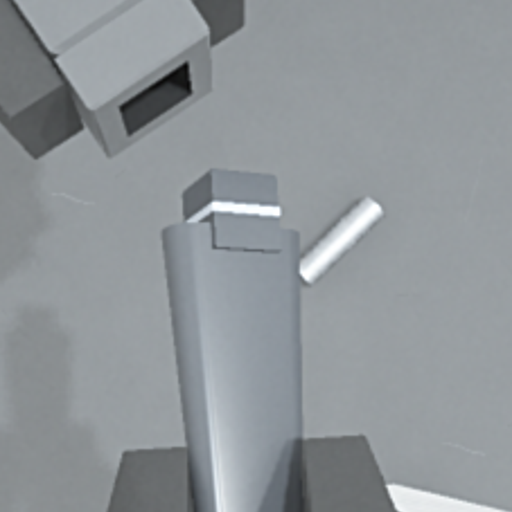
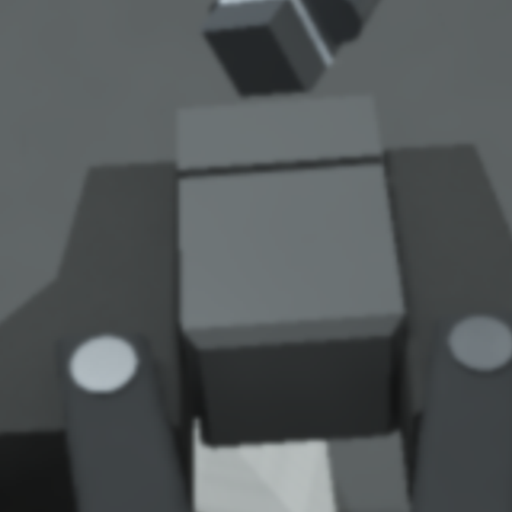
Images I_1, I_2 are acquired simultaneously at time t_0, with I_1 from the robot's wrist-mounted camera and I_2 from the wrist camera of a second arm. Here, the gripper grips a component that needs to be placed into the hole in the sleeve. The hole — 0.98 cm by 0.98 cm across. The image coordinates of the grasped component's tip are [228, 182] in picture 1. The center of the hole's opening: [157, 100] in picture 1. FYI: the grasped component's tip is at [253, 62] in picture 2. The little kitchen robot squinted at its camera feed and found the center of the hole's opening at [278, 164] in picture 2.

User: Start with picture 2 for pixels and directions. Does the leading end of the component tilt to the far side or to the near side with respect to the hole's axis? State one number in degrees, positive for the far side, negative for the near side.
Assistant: 0
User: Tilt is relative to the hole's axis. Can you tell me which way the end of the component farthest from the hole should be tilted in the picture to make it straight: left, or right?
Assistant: Left
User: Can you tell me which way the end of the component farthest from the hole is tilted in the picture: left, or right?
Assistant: Right
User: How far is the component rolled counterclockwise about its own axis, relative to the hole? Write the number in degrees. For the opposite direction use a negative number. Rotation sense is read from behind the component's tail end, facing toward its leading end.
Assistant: -27
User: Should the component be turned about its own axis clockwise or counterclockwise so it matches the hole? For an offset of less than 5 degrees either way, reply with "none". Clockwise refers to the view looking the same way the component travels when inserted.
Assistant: counterclockwise
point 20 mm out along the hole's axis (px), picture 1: [249, 237]
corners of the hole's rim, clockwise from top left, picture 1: [118, 106], [188, 59], [192, 94], [128, 137]
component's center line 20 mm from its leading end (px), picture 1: [239, 347]
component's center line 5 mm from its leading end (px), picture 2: [277, 28]
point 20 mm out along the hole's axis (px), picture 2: [265, 11]
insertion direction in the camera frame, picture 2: [0.05, 0.77, -0.64]
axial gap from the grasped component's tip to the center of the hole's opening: 0.0131 m
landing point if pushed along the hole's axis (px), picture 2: [261, 165]
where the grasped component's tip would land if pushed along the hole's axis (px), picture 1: [167, 93]
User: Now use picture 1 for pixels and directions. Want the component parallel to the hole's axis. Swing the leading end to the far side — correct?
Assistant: no
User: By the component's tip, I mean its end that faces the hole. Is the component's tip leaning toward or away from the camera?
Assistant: It's leaning away from the camera.
